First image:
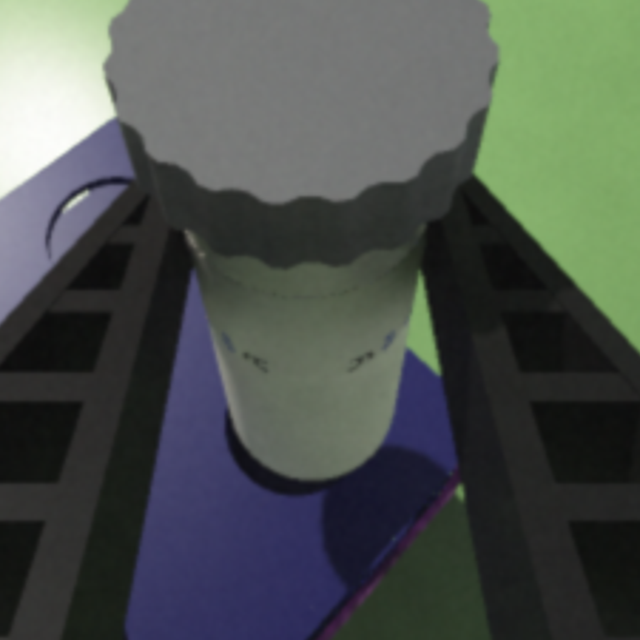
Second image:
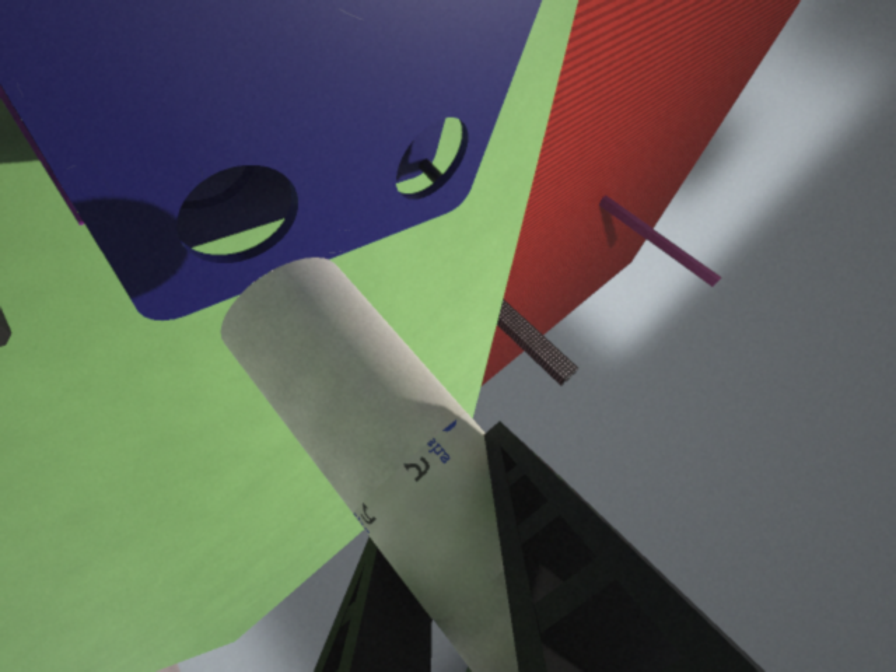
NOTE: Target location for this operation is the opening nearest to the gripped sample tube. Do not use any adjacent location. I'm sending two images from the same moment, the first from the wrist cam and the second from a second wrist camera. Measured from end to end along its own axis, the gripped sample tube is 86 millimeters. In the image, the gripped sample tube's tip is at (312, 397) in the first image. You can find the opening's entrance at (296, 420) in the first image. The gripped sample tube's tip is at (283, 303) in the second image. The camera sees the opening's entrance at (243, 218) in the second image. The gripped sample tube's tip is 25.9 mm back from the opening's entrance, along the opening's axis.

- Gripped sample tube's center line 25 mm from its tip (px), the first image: (310, 334)
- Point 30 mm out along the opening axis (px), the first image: (294, 369)
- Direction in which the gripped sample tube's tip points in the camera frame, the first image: [0.02, 0.60, 0.80]
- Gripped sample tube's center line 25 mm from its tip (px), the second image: (355, 392)
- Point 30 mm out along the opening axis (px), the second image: (313, 309)
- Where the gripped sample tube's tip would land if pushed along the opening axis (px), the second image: (223, 223)
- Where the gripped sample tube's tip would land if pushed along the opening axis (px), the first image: (311, 437)
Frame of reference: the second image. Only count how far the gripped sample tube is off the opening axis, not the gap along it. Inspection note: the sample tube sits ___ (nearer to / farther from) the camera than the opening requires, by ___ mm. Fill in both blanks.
Nearer to, 1.6 mm
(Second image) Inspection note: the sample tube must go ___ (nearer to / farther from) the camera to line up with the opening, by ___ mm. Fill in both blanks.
Farther from, 1.6 mm
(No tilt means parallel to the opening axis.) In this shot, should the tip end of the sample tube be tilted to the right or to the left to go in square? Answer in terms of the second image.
It should be tilted to the right.
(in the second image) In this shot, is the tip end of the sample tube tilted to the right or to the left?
It's tilted to the left.
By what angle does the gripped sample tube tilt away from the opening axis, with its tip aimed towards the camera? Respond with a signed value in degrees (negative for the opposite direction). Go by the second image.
3
